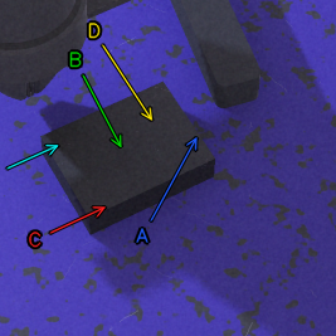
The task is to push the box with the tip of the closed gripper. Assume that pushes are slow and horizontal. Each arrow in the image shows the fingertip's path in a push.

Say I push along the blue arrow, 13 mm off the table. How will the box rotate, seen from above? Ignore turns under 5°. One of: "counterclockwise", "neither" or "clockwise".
counterclockwise
